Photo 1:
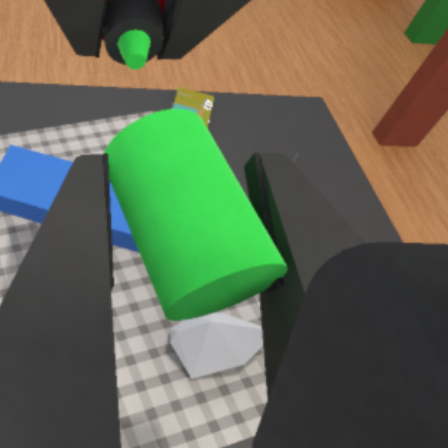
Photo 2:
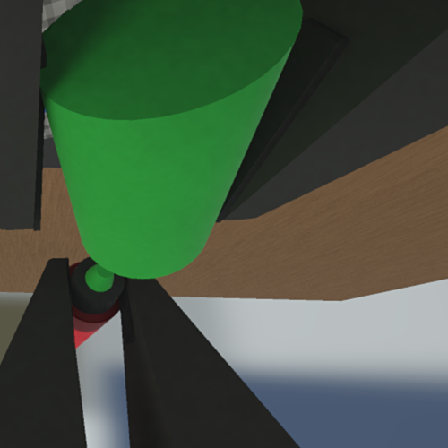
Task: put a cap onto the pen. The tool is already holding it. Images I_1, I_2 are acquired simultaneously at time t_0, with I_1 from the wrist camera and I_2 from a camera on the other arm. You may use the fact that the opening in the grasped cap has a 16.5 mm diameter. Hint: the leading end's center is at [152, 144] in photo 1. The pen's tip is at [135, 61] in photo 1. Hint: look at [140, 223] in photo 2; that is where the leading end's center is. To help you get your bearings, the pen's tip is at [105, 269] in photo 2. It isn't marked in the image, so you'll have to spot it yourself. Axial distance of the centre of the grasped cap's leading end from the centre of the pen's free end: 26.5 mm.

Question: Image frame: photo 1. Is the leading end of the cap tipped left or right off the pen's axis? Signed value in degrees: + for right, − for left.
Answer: -16

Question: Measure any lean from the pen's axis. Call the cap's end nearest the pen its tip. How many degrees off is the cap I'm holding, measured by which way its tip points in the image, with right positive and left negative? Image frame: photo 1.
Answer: -16°

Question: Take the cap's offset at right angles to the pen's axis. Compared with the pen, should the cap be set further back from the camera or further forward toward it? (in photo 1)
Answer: Further back

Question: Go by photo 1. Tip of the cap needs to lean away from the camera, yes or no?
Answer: Yes
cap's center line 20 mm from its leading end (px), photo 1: [196, 235]
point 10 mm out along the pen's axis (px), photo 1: [139, 92]
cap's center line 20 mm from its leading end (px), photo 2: [145, 131]
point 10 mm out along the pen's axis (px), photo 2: [116, 252]
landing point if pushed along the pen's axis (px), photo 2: [102, 277]
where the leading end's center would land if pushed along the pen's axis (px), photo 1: [141, 54]
